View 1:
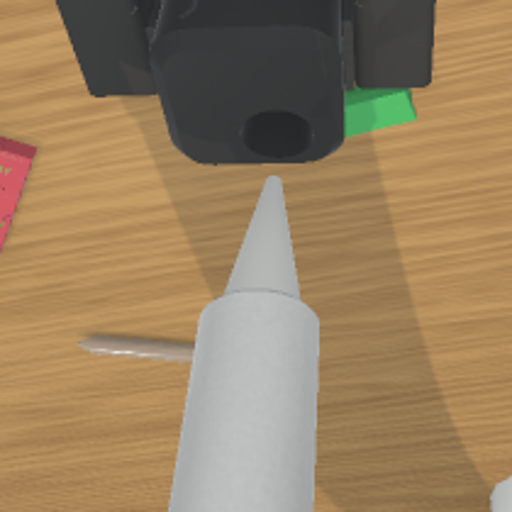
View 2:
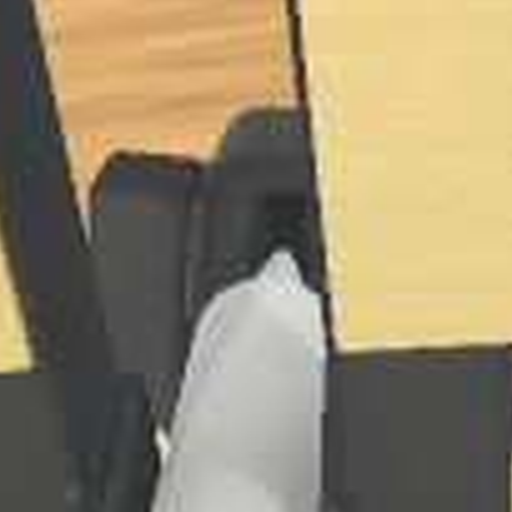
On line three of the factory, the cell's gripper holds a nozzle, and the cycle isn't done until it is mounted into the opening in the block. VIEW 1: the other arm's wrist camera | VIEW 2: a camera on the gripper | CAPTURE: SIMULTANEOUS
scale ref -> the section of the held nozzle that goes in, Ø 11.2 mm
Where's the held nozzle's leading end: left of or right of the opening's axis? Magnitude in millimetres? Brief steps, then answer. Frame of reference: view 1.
Leading end at (273, 180), opening at (277, 134)
Gap along the axis ≈ 8.6 mm
Pushed straight in, it lands at (277, 135)
Its miss has a component of 0.1 px left
Scale that way ≈ 6.27 px/mm
Offset = 0.1 / 6.27 = 0.0 mm
=> 0.0 mm

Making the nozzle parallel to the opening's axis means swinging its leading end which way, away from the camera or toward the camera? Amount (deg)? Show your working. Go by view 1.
Leading end at (273, 180)
30 mm back along its center line: (254, 376)
If it were straight, that would be at (258, 382)
The difference has a component of 5.7 px toward the camera
At about 3.67 px/mm, that's 5.7 / 3.67 = 1.6 mm
Its rear end leans asin(1.6 / 30) = 3° that way, so its leading end points away from the camera
=> toward, 3°

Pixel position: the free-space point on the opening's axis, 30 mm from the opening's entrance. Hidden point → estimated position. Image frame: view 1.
(263, 314)

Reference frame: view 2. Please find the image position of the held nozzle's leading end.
(282, 259)

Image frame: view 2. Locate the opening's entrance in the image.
(286, 236)

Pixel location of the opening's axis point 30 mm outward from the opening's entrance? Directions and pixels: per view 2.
(269, 329)

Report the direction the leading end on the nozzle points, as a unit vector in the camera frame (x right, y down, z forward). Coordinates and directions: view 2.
[0.00, -0.51, 0.86]

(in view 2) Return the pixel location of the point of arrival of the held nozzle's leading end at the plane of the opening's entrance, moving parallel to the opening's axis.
(287, 235)
